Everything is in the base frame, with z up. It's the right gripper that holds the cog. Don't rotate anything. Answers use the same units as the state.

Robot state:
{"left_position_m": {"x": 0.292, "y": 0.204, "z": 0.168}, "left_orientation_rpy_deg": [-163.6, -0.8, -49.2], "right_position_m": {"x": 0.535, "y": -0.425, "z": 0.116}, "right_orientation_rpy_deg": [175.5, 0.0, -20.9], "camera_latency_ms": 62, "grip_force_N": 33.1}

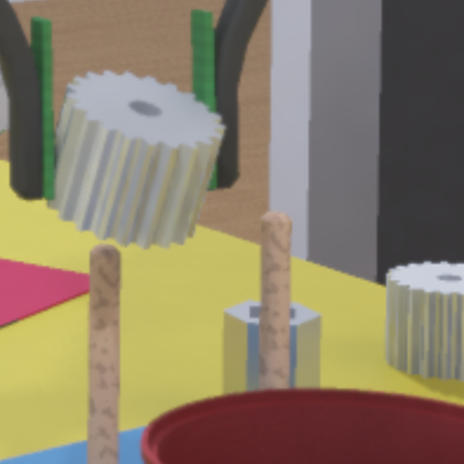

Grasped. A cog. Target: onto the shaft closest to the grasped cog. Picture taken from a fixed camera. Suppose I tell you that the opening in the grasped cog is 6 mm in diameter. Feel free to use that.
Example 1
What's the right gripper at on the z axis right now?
0.116 m
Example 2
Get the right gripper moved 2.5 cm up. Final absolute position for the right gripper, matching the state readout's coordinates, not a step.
{"x": 0.535, "y": -0.425, "z": 0.141}
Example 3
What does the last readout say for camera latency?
62 ms
